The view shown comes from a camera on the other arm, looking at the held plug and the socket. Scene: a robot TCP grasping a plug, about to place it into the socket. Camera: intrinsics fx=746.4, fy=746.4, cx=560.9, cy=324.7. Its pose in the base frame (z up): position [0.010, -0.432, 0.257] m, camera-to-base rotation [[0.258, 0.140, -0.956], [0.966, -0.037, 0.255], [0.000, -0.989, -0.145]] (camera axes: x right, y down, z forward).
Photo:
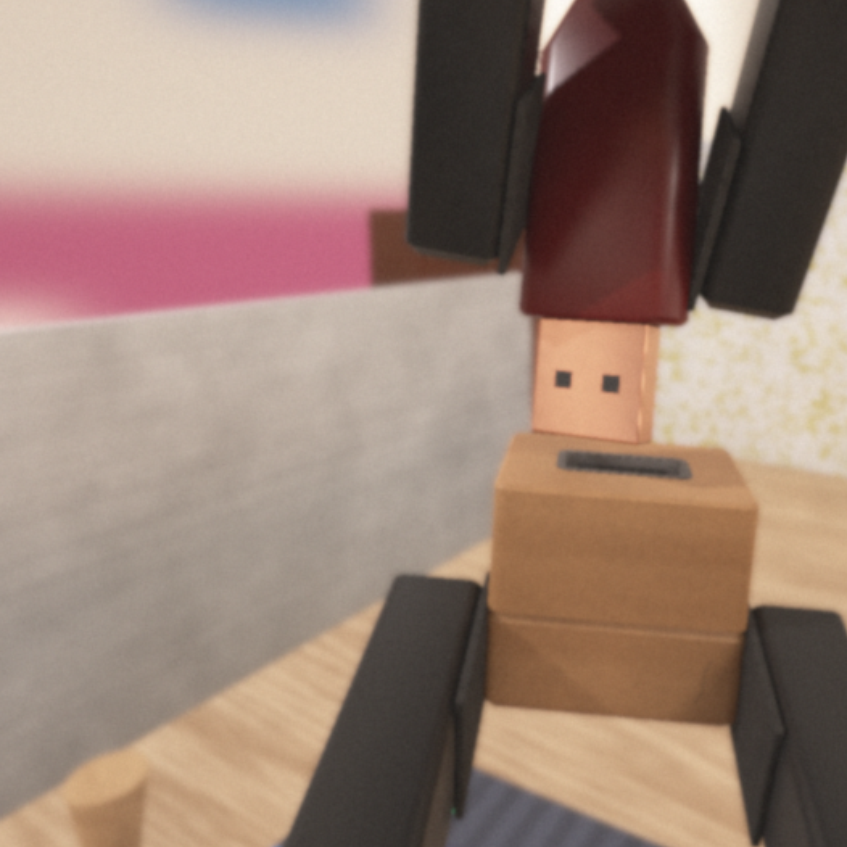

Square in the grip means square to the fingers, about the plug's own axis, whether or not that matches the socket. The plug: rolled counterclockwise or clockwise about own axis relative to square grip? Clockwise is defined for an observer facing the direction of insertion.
Clockwise
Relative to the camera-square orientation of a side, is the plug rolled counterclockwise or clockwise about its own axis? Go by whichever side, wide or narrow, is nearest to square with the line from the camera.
Clockwise
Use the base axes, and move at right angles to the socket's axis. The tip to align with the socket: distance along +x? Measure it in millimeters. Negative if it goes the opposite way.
-1.4
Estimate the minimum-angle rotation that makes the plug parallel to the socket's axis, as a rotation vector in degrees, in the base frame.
[4, 11, -1]
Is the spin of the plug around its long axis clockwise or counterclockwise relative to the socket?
Clockwise
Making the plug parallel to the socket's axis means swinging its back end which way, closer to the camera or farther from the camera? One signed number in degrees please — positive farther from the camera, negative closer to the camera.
-11
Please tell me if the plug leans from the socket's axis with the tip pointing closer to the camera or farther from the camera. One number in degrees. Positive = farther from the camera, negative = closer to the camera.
-11
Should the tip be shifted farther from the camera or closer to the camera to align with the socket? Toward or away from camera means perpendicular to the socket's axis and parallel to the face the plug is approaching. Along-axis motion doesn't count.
Farther
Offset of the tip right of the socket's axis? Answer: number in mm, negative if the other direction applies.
-3.6
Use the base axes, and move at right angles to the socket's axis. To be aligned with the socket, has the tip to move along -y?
No
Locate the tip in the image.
(591, 436)
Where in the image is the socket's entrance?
(623, 464)
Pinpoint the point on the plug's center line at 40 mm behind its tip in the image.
(621, 58)
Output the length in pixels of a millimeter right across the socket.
9.3
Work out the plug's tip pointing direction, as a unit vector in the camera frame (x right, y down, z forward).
[-0.08, 1.00, -0.05]
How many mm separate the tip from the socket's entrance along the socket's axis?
3.6 mm
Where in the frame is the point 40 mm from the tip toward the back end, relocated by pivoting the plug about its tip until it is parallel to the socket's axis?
(621, 32)
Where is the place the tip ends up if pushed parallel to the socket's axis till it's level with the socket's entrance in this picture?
(588, 469)
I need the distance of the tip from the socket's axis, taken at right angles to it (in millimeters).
4.6 mm
